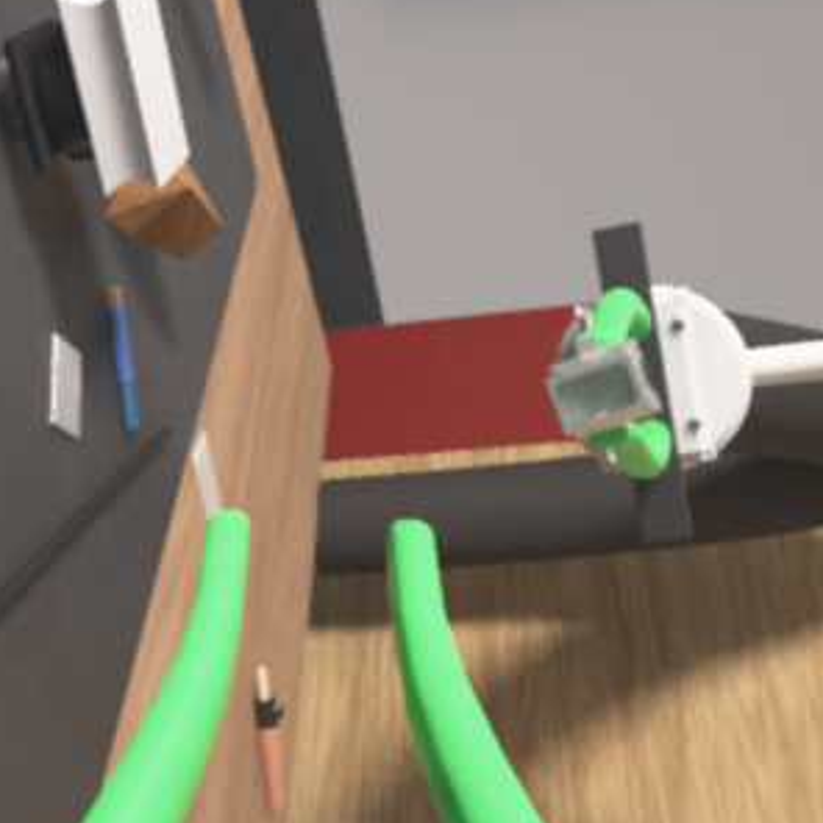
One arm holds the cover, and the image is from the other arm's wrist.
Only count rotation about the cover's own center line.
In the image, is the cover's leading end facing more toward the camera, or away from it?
Toward
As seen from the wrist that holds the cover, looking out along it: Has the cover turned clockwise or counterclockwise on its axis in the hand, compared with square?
Clockwise
